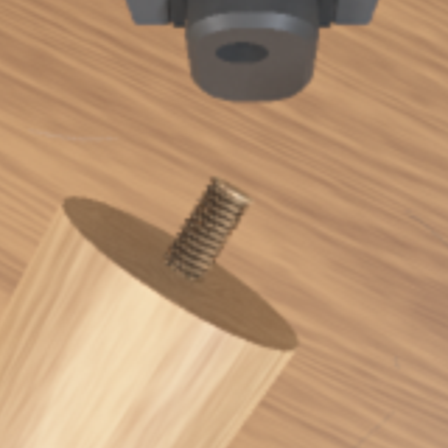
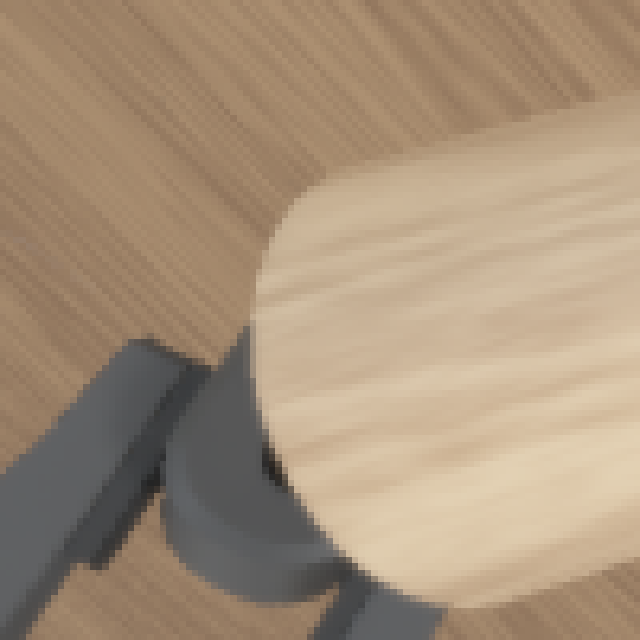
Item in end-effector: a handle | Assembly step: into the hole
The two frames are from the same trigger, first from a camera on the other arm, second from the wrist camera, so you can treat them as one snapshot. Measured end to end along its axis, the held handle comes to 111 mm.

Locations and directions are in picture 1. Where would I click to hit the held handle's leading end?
(233, 187)
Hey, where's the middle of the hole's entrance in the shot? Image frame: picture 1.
(242, 53)
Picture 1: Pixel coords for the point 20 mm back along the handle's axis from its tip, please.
(145, 329)
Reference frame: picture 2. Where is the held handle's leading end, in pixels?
(325, 417)
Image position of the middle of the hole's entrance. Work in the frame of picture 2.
(309, 455)
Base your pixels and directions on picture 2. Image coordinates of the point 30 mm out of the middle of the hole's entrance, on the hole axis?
(340, 340)
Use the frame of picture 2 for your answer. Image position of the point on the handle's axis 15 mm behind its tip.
(481, 370)
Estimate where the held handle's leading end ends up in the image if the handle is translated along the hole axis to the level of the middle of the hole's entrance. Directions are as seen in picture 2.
(307, 481)
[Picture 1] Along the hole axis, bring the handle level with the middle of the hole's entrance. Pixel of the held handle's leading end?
(234, 47)
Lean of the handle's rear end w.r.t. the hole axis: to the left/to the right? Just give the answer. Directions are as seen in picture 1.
Left
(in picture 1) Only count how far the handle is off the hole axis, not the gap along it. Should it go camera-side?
No.
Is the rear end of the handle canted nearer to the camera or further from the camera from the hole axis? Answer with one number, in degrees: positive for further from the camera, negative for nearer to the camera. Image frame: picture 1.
+23
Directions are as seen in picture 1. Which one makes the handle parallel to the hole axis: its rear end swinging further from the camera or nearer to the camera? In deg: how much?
23° nearer
